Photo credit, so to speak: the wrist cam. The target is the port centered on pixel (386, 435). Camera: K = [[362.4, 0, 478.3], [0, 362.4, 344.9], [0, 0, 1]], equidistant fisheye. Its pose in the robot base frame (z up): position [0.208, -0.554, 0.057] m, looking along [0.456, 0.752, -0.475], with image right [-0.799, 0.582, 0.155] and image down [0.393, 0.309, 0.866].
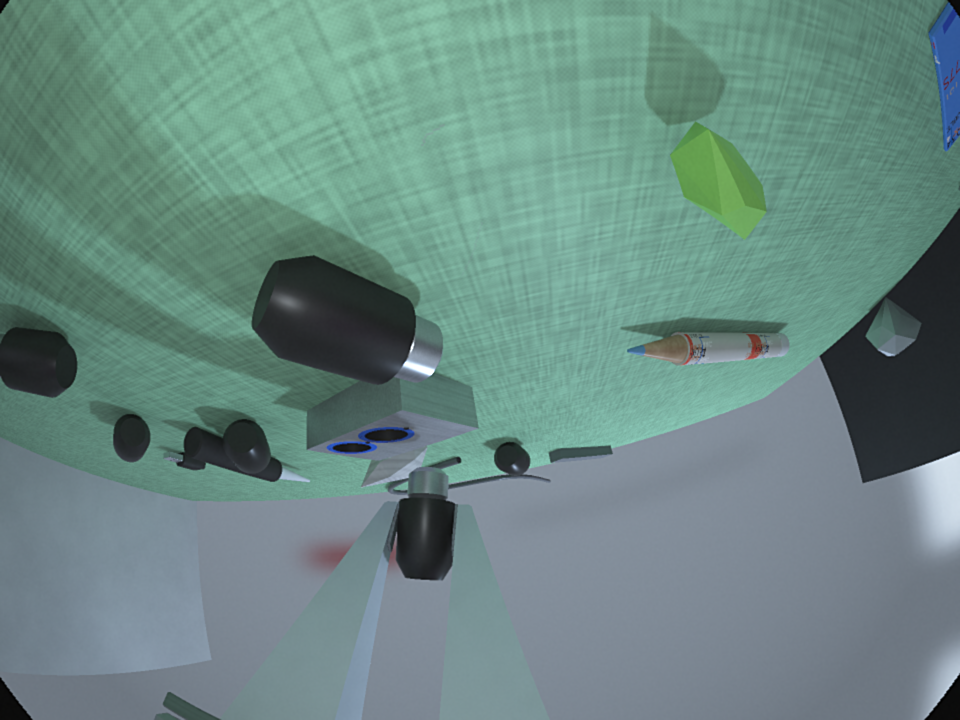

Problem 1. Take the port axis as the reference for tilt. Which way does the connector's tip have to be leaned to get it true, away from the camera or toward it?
Toward

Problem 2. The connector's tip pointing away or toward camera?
away

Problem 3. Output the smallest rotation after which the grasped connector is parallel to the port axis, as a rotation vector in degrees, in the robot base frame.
[-10, -4, 0]

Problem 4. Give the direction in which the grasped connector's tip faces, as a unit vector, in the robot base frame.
[-0.07, 0.18, -0.98]

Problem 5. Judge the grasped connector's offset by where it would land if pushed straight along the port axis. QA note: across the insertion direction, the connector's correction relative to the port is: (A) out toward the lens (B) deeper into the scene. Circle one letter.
A

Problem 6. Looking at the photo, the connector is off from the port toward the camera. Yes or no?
No

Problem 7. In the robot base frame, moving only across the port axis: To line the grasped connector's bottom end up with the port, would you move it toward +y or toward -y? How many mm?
22 mm -y
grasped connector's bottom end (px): x=429, y=470
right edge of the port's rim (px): x=408, y=433
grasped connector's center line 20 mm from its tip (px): x=426, y=516
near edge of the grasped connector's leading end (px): x=429, y=466
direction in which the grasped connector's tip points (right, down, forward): [0.01, -0.82, 0.57]
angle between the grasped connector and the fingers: 34°
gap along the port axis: 12 mm
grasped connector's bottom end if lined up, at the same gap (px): x=388, y=466
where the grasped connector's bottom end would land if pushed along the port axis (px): x=425, y=442
